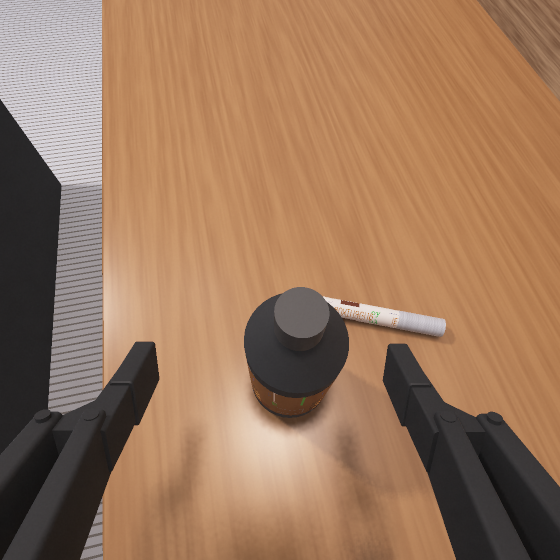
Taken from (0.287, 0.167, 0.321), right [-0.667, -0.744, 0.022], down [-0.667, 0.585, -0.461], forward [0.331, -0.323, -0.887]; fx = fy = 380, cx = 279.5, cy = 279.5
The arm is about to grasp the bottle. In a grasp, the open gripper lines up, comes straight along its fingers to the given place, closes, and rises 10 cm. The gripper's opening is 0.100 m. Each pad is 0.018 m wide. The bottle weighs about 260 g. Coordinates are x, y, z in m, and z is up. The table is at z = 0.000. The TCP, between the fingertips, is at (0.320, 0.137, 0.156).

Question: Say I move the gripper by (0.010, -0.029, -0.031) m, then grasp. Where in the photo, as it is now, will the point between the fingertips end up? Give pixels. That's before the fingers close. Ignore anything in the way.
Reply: (300, 329)

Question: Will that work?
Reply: Yes
